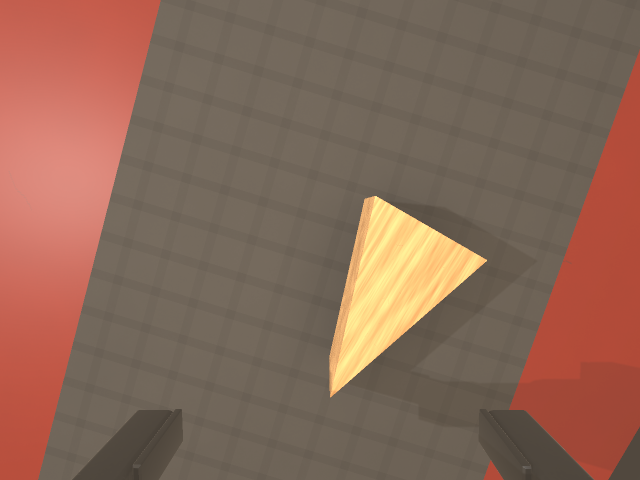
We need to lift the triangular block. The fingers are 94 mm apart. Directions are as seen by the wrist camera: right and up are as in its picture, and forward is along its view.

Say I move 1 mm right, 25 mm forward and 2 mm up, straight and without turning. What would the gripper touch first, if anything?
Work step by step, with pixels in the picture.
Path of the gripper's tip: [329, 424] to [329, 387]
Height above the table: 83 mm to 58 mm
Nothing is in the way.
Answer: Nothing
